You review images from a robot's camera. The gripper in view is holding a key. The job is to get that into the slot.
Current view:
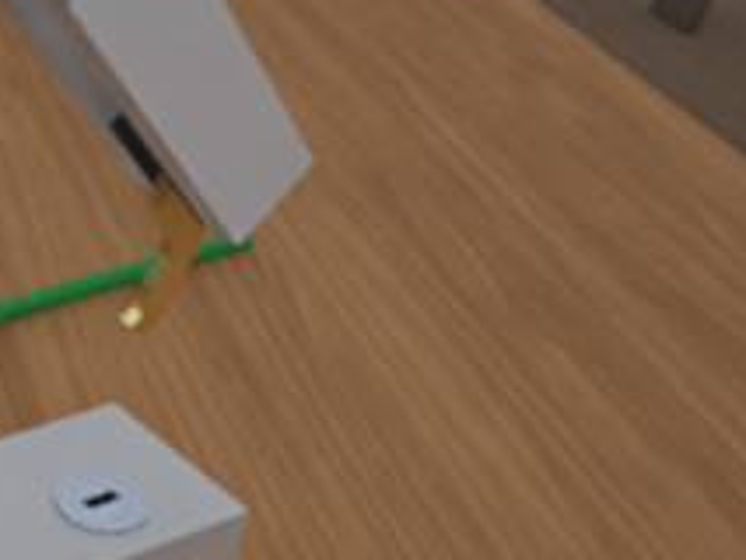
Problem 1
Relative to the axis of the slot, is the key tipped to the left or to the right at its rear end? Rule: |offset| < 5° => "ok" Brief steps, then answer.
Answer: Leading end at [135, 329]
20 mm back along its center line: [175, 251]
If it were straight, that would be at [156, 236]
The difference has a component of 21.8 px to the right
At about 5.56 px/mm, that's 21.8 / 5.56 = 3.9 mm
Its rear end leans asin(3.9 / 20) = 11° that way, so its leading end points to the left
Answer: Right

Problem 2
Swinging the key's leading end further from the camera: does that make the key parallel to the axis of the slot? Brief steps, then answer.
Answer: If it were straight, the key would be seen about 60° from end-on
It's seen about 52° from end-on
Its rear end leans 60 - 52 = 8° nearer to the camera, so its leading end points further from the camera
Answer: No
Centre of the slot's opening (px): [101, 499]
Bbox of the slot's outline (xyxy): [81, 490, 121, 509]
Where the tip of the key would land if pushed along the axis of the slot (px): [97, 500]
